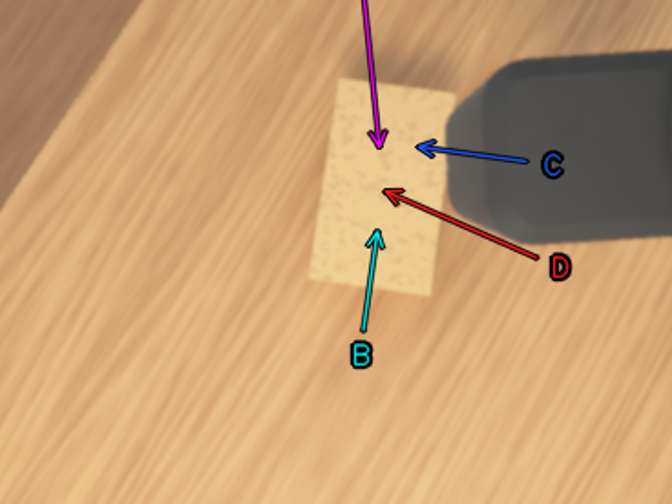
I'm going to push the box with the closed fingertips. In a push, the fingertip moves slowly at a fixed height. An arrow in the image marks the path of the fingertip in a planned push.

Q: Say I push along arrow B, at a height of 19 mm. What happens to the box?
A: It slides along with almost no turn.
